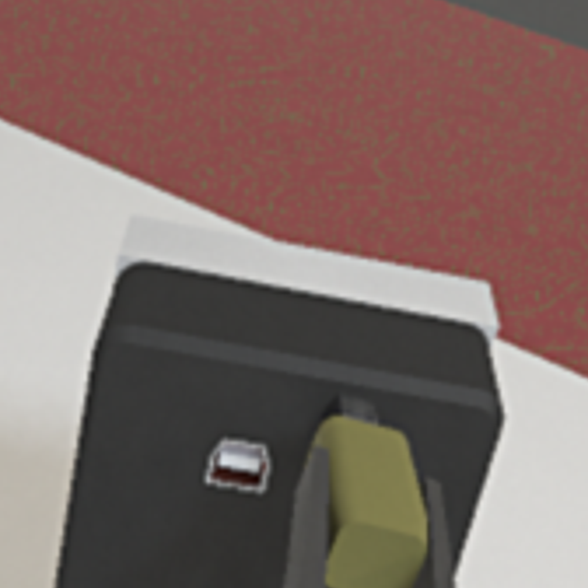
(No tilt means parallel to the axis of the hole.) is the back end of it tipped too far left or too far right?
right
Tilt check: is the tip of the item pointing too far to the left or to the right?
left
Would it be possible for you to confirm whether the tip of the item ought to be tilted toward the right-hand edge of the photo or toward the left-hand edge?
It ought to be tilted toward the right-hand edge.
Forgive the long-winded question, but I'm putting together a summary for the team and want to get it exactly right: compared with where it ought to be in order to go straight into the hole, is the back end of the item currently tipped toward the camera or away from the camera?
Toward
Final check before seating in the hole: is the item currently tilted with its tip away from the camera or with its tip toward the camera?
It is tilted with its tip 4° away from the camera.
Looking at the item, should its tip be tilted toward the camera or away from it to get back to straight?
toward
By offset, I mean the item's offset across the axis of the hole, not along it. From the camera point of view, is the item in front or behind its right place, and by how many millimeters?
In front, 10 mm
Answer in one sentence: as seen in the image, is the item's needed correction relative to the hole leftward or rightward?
Its needed correction is leftward.
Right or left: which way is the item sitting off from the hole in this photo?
right
